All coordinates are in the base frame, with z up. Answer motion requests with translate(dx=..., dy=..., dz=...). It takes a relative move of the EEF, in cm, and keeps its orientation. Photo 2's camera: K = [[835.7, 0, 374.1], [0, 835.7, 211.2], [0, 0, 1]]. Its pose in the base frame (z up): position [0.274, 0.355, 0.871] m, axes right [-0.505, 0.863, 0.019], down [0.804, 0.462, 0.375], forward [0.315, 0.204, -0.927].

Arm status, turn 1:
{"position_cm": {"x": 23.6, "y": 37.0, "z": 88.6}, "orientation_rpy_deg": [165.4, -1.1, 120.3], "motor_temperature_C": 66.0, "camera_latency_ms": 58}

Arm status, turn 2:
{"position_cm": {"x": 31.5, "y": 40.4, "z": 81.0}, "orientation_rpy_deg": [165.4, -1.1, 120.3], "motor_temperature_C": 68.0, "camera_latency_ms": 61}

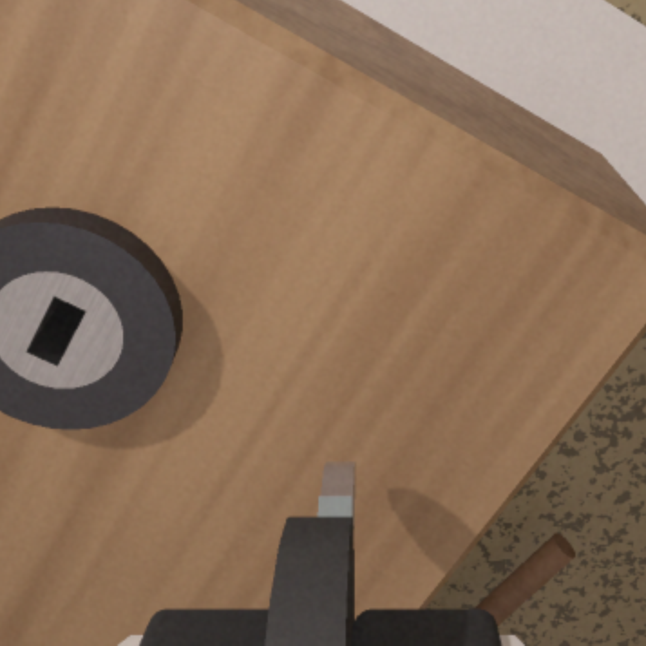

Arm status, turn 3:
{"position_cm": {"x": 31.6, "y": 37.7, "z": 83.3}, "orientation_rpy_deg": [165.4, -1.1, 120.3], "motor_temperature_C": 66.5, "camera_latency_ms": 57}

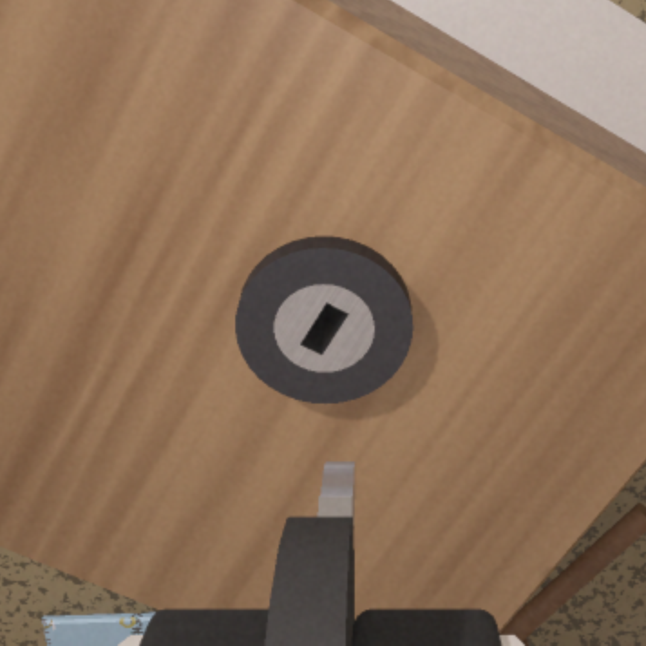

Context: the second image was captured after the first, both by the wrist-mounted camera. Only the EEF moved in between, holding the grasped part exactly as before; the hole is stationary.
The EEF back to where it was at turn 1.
translate(dx=-8.0, dy=-0.7, dz=5.3)
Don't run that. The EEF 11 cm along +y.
translate(dx=0.0, dy=11.0, dz=0.0)
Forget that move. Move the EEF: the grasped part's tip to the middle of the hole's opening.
translate(dx=0.0, dy=-0.3, dz=-2.5)
